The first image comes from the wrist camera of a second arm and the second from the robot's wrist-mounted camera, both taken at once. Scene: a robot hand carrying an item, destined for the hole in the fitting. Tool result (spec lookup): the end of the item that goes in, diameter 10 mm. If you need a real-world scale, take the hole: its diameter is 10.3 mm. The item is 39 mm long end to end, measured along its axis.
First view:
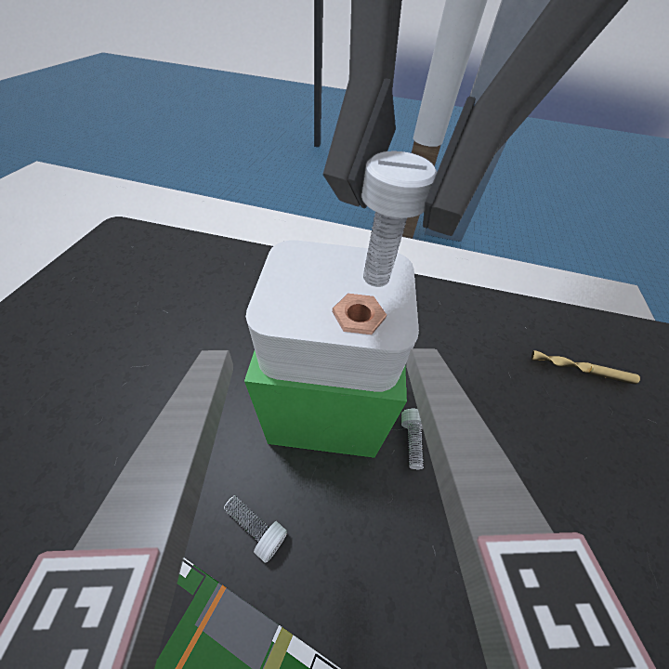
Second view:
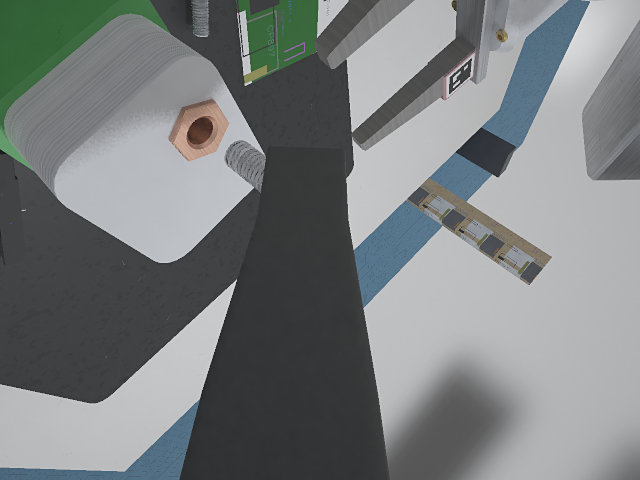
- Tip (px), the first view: (376, 278)
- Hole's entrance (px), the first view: (359, 310)
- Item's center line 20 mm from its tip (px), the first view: (387, 230)
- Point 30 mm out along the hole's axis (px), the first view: (370, 251)
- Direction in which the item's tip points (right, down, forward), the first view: [-0.07, 0.60, 0.80]
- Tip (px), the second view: (236, 153)
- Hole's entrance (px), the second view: (202, 133)
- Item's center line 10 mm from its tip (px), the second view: (256, 169)
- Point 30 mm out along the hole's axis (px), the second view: (259, 178)
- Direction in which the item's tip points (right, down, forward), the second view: [-0.71, -0.57, 0.41]
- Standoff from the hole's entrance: 19.5 mm
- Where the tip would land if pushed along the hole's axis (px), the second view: (199, 124)
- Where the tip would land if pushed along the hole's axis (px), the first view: (368, 313)

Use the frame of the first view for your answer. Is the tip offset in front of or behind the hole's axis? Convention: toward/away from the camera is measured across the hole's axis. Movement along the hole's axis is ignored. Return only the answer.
In front

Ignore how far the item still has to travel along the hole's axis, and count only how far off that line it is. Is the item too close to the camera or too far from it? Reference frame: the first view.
Too close

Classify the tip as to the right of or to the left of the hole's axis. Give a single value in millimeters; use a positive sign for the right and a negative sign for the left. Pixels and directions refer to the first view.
+3.8

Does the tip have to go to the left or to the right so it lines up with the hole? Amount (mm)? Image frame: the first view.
Left, 3.8 mm

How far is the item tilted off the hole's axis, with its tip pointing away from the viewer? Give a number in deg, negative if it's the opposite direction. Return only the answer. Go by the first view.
0
